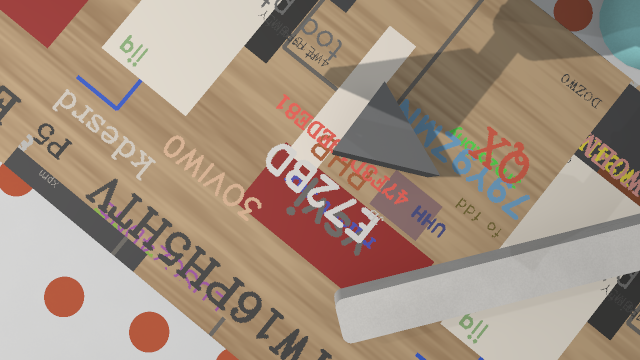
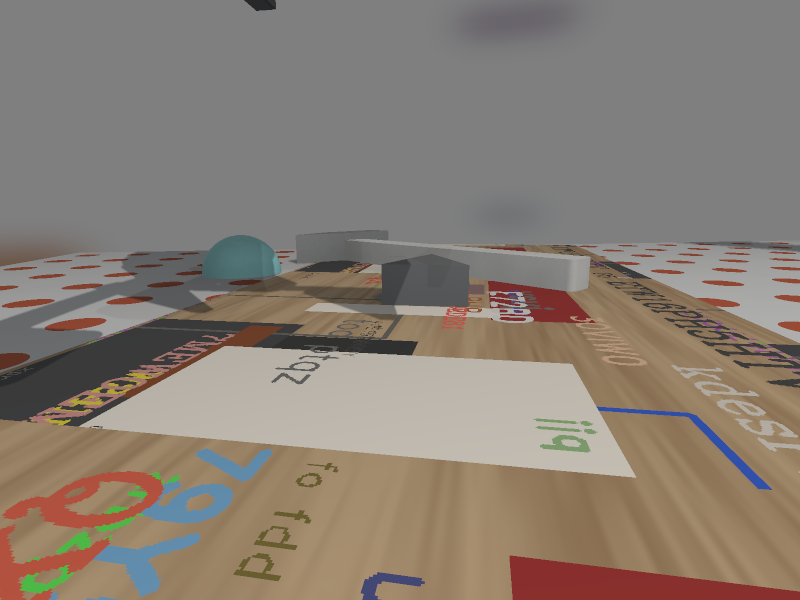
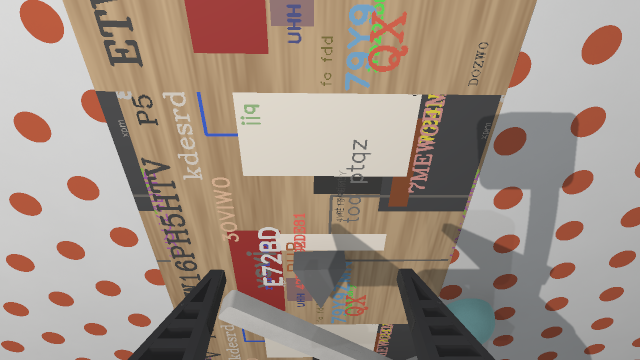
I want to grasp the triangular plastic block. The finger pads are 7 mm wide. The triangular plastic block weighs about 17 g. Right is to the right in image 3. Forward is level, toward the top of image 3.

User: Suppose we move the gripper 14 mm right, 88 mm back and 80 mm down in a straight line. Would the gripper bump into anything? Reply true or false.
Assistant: false
